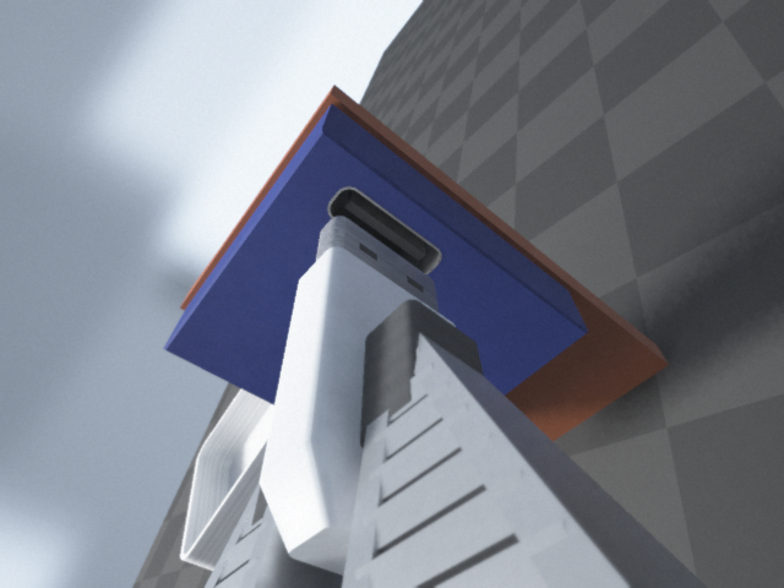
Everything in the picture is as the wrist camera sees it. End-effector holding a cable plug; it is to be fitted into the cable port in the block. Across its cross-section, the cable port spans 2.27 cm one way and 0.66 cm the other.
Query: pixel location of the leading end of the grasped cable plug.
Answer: (379,260)
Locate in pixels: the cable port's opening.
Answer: (386,234)
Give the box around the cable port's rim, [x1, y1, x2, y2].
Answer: [325, 184, 444, 278]
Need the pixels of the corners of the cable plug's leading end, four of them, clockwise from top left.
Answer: (338,210), (439,283), (415,303), (315,236)
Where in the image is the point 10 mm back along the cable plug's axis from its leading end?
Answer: (380,297)
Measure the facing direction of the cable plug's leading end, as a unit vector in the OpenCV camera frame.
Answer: [-0.03, -0.62, 0.79]
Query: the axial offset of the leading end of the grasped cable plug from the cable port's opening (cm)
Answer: 0.98 cm
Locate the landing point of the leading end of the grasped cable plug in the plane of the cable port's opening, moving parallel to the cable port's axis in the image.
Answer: (381,233)
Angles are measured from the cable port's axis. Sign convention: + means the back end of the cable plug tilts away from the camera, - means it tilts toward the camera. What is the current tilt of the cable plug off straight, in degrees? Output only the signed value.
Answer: +3
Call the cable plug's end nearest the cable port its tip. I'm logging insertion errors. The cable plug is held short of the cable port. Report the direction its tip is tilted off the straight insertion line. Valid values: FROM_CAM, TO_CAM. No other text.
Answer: TO_CAM
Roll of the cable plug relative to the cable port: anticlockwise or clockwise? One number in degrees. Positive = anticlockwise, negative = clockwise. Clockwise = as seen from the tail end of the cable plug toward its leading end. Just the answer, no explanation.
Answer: -2
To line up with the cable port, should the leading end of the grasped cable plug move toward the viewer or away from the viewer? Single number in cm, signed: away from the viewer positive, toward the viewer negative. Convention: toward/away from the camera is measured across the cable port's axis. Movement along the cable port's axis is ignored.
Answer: +0.02
